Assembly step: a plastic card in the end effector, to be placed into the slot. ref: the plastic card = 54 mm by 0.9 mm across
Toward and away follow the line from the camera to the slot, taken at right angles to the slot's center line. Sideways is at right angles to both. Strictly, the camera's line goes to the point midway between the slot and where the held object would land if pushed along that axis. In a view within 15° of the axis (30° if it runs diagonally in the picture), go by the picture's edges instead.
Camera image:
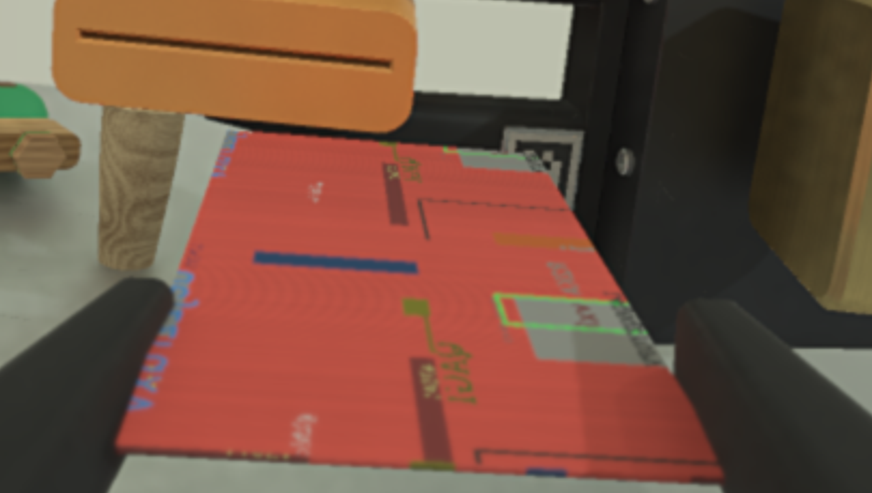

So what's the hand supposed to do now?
Tilt the plastic card's rear end 4 degrees left, pivoting on its tip. Shift the plastic card 30 mm left and 6 mm towards the camera. Then push it straight in.
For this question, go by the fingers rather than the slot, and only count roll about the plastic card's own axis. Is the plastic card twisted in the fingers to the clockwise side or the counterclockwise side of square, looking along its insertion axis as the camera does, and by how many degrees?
the clockwise side, 5 degrees
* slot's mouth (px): [234, 50]
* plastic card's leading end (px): [383, 144]
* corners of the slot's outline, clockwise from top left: [85, 32], [384, 62], [383, 68], [84, 39]
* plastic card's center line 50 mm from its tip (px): [403, 276]
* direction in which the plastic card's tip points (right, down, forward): [-0.05, -0.22, 0.97]
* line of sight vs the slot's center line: 15 degrees
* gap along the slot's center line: 2 mm
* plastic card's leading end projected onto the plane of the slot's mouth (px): [383, 140]
